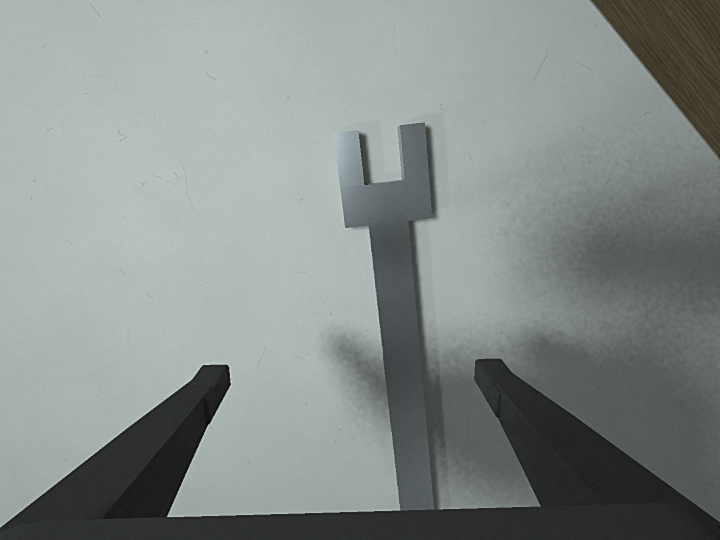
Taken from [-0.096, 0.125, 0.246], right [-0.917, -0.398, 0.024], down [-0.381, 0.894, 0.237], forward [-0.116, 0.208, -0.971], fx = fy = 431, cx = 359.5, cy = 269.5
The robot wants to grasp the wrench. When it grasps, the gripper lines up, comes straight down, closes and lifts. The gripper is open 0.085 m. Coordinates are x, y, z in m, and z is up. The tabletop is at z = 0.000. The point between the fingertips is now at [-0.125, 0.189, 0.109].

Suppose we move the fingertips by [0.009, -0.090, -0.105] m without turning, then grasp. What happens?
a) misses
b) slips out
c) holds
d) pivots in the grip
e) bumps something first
d

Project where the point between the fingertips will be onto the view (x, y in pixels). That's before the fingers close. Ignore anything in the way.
[402, 134]
